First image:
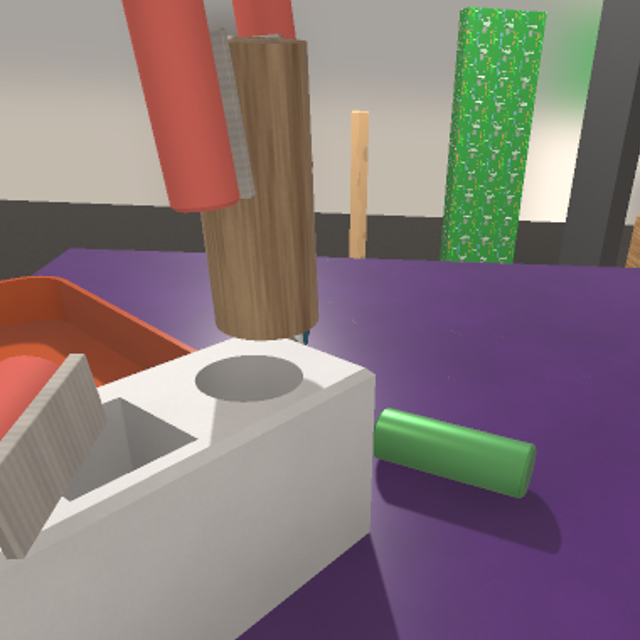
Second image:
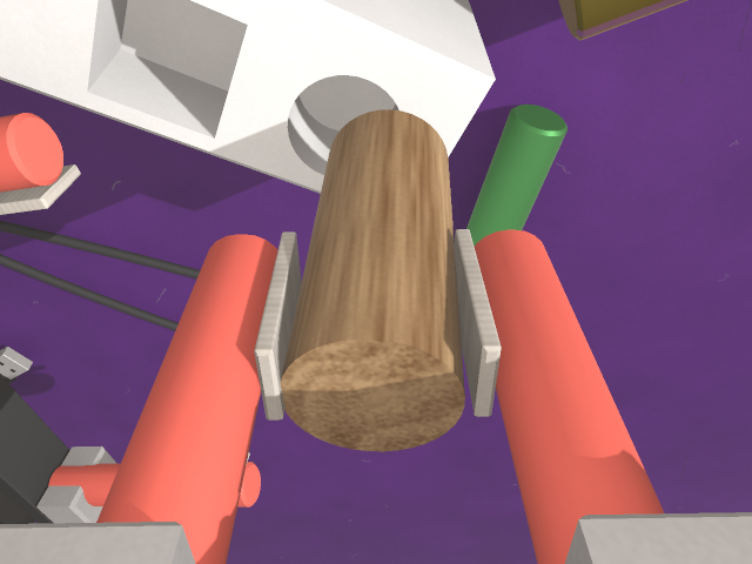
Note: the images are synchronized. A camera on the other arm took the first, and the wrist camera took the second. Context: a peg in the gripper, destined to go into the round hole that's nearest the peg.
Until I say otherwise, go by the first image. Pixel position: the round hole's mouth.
(249, 376)
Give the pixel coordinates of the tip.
(267, 318)
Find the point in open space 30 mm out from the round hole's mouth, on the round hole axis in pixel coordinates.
(241, 244)
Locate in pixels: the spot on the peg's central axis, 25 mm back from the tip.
(258, 207)
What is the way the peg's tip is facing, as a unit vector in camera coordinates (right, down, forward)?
[-0.03, 0.85, 0.52]
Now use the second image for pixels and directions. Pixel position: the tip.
(388, 165)
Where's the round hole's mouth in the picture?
(345, 130)
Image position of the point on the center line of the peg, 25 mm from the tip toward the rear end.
(382, 246)
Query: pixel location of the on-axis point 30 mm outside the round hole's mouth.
(339, 219)
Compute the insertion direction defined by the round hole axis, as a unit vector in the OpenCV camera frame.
[0.00, -0.69, 0.73]
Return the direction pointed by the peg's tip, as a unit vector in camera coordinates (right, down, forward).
[0.05, -0.68, 0.74]
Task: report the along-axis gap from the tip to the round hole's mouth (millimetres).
11.1
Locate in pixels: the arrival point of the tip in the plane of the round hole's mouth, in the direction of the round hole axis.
(387, 136)
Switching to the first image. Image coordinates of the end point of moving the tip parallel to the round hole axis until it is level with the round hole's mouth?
(269, 362)
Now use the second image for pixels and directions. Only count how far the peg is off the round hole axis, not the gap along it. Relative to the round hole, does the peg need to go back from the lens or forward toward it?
Forward toward the lens, 1.0 mm.
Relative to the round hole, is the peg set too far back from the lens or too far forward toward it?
Too far back from the lens, 1.0 mm.
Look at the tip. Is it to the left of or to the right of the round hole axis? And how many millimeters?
8.6 mm right
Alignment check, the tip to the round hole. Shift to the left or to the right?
Left
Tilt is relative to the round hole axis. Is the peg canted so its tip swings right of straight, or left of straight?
Right
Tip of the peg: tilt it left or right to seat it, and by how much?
Left by 3°
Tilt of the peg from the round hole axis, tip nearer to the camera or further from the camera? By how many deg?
1° further
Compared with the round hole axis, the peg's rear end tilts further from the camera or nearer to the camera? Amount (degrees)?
1° nearer
